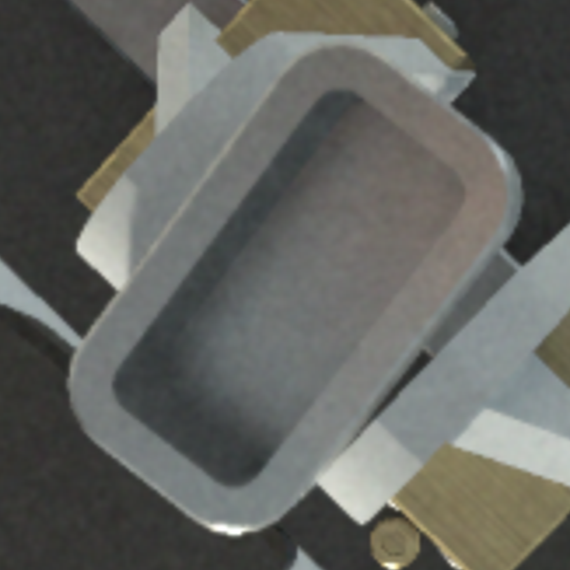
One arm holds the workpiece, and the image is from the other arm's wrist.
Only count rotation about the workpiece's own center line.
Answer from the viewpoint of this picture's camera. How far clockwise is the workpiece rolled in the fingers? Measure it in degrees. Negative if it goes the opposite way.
-6

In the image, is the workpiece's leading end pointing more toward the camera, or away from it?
Toward

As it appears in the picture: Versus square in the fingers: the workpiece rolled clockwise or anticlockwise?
Anticlockwise
